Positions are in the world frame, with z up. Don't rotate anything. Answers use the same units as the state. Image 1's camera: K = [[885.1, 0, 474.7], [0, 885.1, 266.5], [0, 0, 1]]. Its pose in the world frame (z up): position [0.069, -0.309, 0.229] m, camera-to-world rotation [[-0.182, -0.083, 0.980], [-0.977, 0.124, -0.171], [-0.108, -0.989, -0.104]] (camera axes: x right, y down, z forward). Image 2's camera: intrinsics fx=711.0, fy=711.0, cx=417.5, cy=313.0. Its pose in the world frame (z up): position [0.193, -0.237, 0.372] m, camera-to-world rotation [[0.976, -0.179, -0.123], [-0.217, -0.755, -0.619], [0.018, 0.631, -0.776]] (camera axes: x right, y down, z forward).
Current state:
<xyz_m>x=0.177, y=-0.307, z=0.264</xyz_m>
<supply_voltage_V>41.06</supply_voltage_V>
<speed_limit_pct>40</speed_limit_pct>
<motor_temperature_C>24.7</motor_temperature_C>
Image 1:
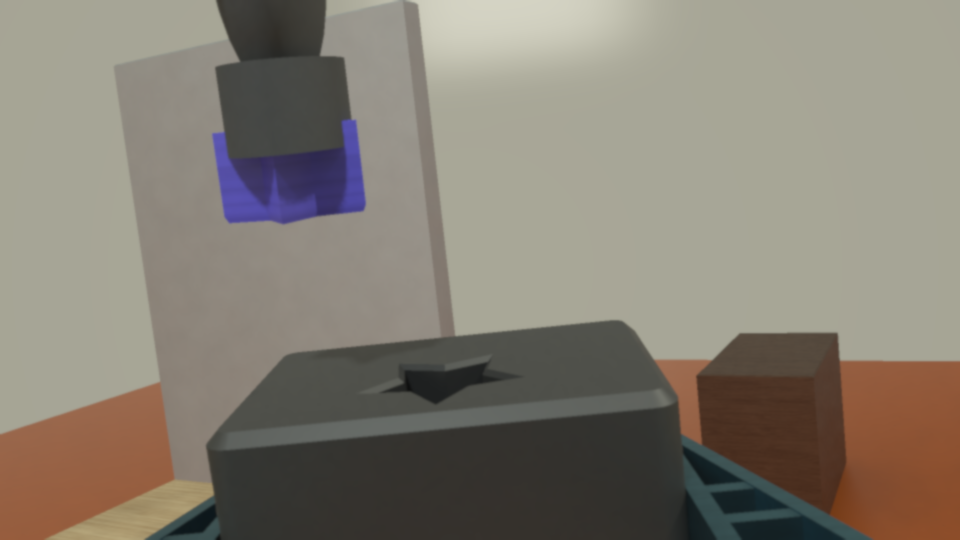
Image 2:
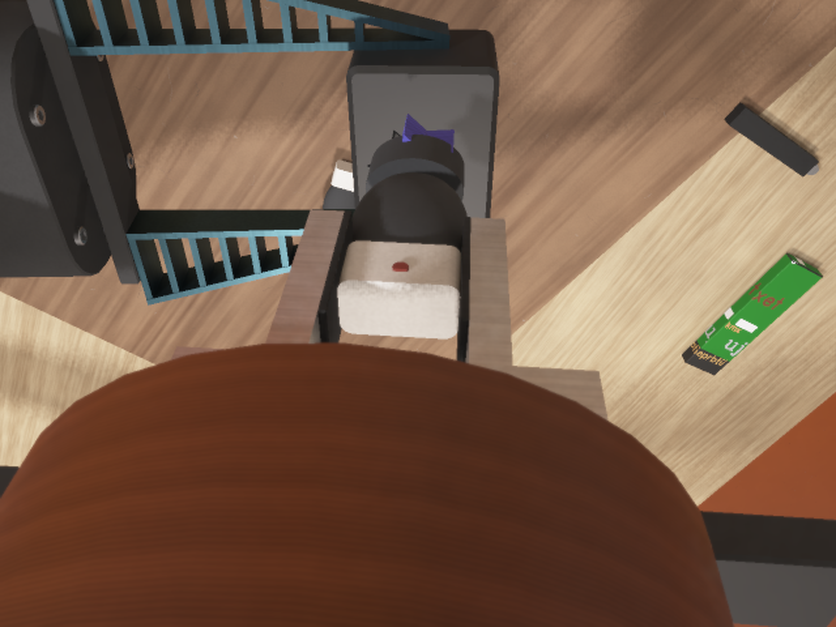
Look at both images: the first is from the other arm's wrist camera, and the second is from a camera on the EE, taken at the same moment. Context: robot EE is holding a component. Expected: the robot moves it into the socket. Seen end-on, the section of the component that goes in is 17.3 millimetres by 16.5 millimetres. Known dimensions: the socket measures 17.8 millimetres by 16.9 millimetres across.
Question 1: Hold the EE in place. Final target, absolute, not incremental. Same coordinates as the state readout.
x=0.177, y=-0.307, z=0.264
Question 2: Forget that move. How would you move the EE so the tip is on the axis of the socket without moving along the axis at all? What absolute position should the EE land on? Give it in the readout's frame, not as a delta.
x=0.170, y=-0.321, z=0.264
